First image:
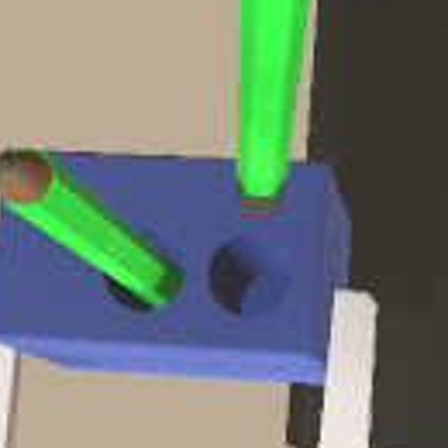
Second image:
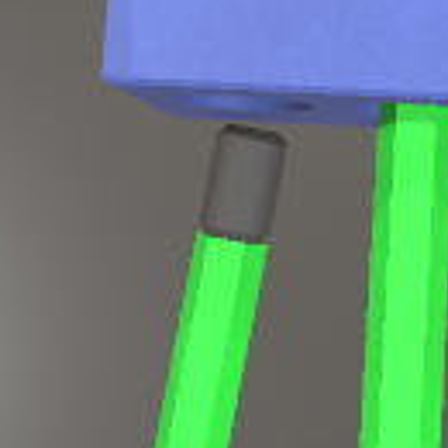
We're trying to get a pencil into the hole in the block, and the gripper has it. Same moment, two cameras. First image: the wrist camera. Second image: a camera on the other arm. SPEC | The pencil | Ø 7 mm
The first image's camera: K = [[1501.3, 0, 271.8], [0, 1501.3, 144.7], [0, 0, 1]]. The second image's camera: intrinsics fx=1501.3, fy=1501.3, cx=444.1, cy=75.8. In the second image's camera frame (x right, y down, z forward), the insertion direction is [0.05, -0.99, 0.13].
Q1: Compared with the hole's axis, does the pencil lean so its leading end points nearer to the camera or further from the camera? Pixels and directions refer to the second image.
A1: nearer
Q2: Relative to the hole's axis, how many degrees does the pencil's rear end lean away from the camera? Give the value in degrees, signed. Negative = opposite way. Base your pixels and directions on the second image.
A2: +6
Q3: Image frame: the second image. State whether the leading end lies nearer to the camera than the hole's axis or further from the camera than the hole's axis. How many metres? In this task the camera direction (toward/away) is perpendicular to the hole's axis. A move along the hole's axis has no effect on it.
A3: further, 0.0115 m
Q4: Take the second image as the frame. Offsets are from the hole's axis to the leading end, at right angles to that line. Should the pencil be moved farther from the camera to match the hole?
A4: No
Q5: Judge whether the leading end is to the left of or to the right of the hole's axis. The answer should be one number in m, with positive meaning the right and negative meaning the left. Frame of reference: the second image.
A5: +0.0009
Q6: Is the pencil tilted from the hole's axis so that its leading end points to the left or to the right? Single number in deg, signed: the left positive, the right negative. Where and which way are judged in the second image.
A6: -7
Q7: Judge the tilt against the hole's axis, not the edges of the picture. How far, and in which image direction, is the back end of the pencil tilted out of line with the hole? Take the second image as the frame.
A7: 7° to the left
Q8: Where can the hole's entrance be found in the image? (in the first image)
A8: (249, 275)
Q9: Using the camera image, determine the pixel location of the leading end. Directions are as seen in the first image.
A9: (259, 196)
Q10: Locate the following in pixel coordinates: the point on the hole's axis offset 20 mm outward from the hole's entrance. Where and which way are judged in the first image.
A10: (229, 252)
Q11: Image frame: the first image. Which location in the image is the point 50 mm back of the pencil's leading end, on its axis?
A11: (269, 77)
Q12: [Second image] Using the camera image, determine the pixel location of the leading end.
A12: (254, 128)
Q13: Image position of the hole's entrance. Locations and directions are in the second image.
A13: (246, 103)
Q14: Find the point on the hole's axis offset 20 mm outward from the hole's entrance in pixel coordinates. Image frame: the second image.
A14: (230, 327)
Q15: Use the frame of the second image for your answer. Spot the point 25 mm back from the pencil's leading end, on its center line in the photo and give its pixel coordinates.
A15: (204, 380)
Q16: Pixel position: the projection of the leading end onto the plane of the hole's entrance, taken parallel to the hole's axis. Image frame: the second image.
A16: (255, 116)
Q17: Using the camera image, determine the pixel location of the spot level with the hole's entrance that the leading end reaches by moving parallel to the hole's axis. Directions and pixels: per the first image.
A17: (260, 197)
